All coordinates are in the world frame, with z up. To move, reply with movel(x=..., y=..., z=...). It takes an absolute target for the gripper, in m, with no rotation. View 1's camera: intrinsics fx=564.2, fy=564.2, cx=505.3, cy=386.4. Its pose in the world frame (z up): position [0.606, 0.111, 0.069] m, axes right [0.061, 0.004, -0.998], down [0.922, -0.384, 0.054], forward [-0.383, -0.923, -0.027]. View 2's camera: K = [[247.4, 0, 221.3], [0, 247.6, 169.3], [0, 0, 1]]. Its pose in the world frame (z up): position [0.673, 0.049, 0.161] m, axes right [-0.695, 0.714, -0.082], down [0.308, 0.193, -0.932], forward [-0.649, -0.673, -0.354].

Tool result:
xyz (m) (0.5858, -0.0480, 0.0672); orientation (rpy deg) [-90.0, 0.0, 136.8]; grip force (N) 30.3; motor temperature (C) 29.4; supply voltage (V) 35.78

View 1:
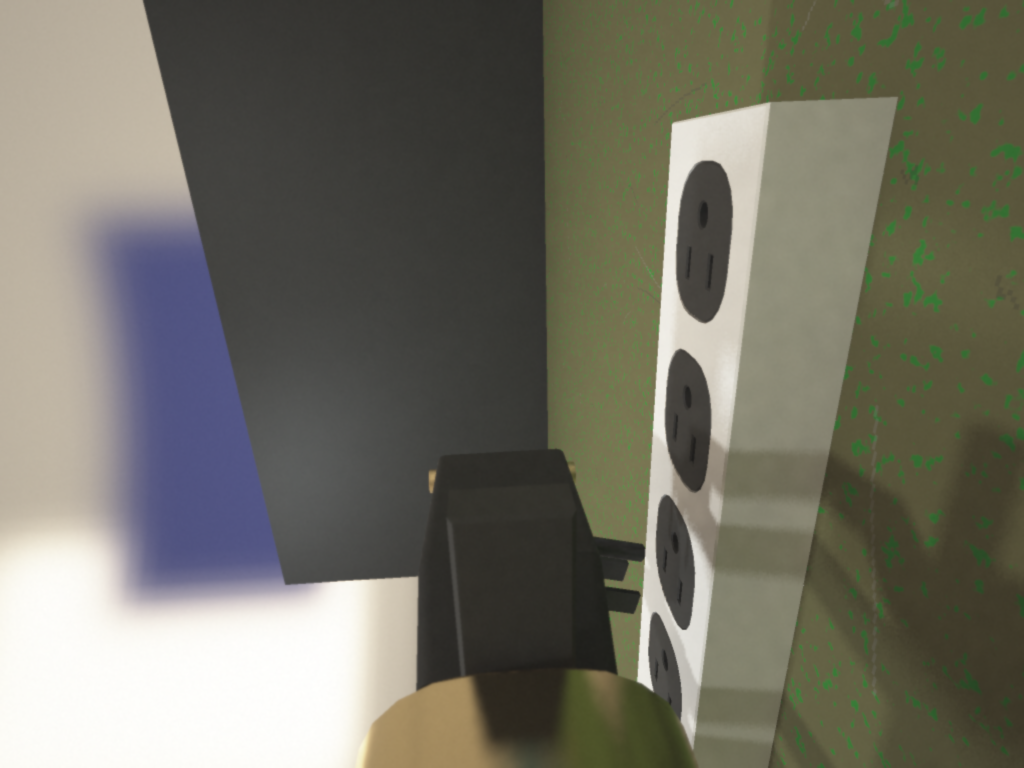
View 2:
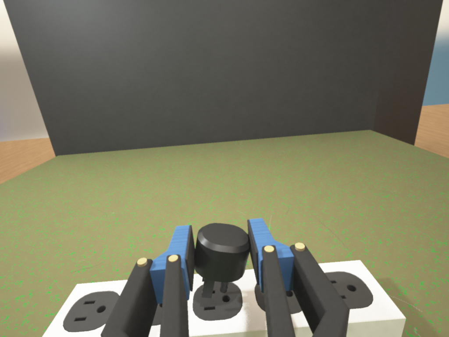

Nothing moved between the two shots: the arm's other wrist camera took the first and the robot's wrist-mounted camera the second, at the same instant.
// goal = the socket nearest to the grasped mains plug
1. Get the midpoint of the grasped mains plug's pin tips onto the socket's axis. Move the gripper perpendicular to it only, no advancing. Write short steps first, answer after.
Now at (0.5858, -0.0480, 0.0672)
Move by (-0.0023, -0.0007, 0.0000)
x: 0.5858 - 0.0023 = 0.5835
y: -0.0480 - 0.0007 = -0.0487
z: 0.0672 + 0.0000 = 0.0672
Final answer: movel(x=0.5835, y=-0.0487, z=0.0672)
